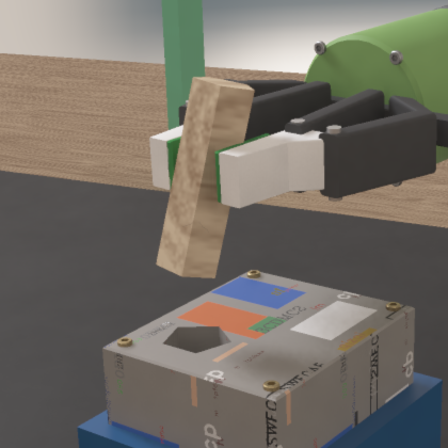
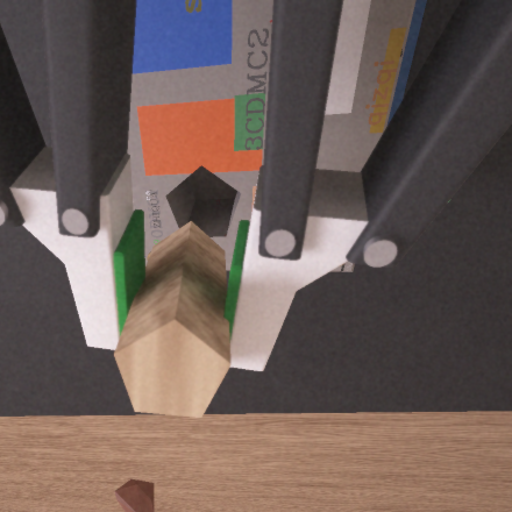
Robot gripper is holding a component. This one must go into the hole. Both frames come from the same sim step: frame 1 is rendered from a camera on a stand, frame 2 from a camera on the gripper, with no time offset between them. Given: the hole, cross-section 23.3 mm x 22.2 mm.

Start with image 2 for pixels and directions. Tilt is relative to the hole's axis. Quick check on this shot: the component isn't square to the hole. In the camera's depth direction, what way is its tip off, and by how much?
Away from the camera, 15°
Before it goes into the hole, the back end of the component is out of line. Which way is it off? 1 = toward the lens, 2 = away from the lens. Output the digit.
1
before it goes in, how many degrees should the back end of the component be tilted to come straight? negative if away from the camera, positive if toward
-15°
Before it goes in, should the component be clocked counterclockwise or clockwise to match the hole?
counterclockwise
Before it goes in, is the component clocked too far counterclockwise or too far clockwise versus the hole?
clockwise
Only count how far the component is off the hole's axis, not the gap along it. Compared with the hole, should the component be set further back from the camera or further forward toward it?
Further forward
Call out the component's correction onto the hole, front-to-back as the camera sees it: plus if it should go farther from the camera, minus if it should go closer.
-2.9 mm
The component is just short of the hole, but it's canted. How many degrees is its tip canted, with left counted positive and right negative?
+3°
